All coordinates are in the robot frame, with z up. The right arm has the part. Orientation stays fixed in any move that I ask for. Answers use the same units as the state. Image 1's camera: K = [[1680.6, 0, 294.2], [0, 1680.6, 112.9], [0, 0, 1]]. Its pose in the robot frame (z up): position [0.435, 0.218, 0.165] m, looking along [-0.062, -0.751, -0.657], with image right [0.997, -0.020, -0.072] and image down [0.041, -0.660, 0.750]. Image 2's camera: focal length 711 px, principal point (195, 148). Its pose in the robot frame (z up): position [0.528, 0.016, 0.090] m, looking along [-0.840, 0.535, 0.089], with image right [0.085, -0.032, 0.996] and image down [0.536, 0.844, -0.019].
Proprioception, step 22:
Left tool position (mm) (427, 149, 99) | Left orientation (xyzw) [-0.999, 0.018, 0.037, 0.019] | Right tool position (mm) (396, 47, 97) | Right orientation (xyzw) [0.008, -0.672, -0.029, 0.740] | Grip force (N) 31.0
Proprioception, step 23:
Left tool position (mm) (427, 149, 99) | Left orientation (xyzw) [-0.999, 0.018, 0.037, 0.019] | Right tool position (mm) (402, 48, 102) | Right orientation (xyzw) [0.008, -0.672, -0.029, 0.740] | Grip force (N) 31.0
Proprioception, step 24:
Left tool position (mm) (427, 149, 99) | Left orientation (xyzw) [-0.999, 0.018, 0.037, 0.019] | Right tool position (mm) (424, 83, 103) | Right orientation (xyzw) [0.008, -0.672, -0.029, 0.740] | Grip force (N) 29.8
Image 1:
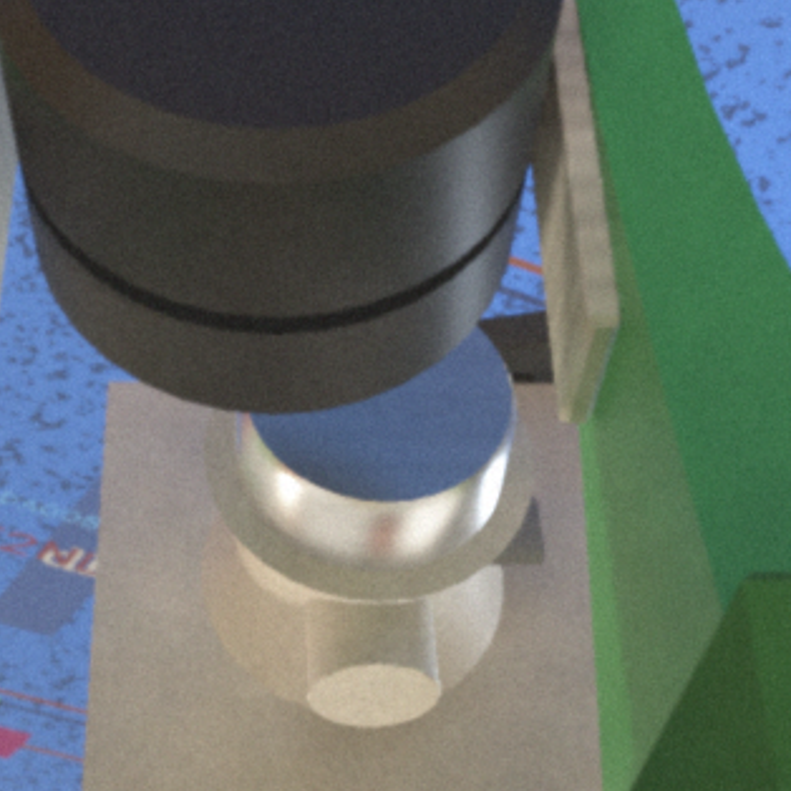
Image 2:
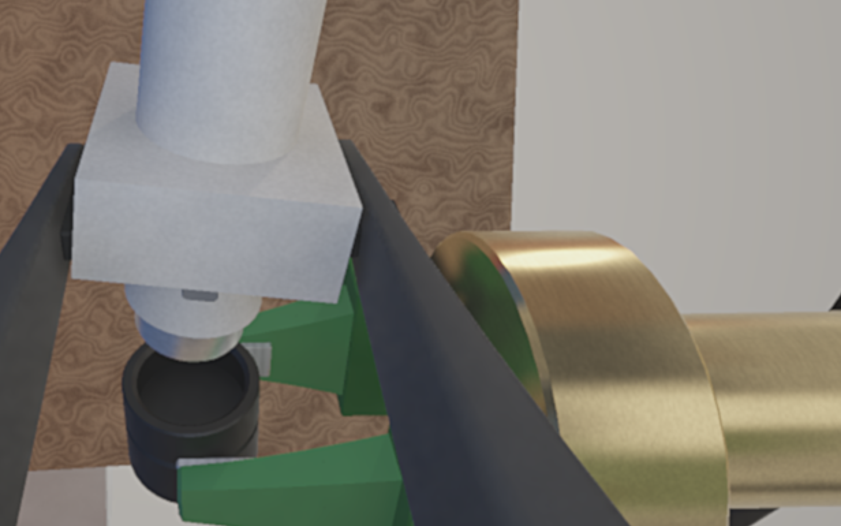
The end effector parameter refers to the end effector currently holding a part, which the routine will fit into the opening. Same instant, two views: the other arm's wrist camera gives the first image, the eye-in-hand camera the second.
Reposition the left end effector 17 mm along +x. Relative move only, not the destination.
(17, 0, 0)

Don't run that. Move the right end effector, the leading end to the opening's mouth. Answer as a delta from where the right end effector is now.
(-7, 23, 2)
